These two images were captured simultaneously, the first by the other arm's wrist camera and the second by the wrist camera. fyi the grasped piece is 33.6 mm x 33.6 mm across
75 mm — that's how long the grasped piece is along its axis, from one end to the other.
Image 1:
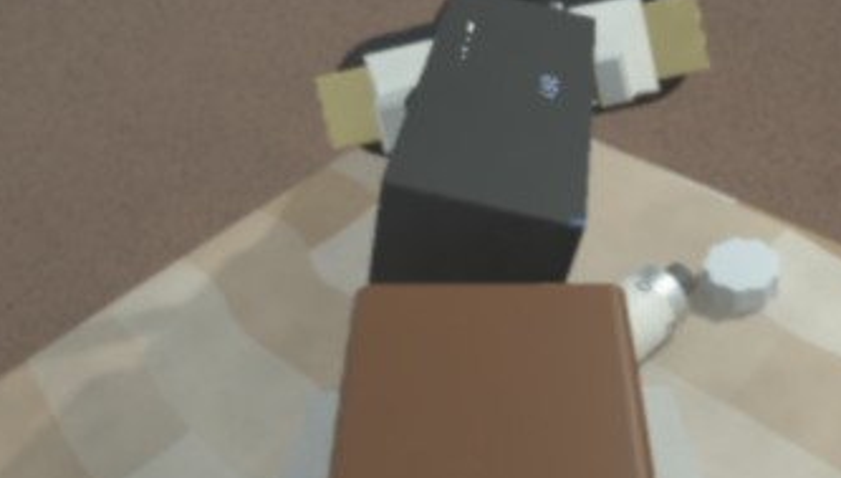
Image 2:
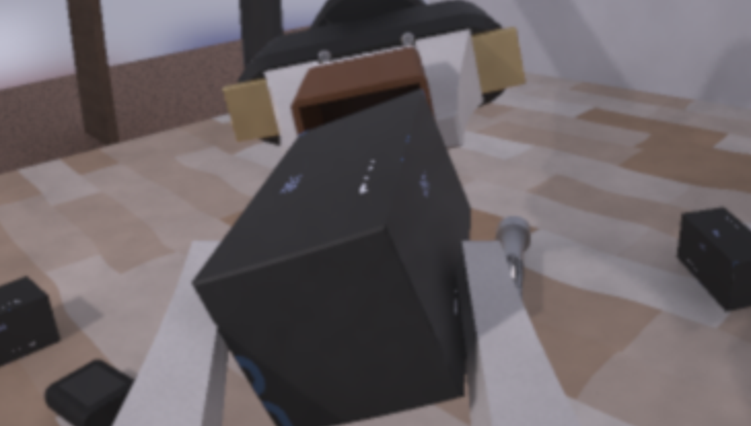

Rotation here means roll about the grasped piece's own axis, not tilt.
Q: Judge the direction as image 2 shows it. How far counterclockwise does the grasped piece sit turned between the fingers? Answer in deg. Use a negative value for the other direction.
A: 24
